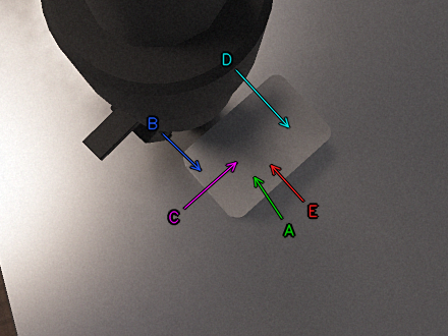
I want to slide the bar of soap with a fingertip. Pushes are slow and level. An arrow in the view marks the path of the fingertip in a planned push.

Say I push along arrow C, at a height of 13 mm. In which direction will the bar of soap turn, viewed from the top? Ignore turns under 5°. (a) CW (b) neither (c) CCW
b
